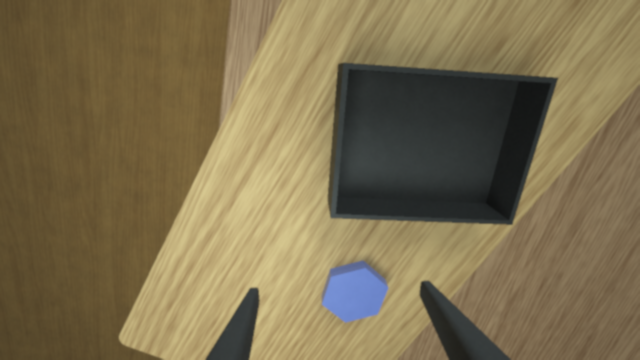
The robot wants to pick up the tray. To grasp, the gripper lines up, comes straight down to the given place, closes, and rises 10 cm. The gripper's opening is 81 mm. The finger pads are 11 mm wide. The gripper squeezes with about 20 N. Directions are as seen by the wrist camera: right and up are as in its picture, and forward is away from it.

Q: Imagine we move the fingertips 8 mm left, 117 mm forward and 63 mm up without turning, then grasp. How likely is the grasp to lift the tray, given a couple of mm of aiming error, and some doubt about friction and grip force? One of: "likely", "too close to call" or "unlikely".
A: likely

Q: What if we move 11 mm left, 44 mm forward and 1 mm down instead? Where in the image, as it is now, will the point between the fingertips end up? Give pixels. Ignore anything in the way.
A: [319, 268]

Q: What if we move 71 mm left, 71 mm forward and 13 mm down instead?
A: [237, 273]

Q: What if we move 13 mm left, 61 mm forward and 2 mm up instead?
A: [316, 256]

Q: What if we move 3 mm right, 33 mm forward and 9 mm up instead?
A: [341, 256]

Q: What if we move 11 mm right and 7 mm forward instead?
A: [360, 286]

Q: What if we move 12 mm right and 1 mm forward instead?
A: [363, 290]

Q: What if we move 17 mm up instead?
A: [340, 258]
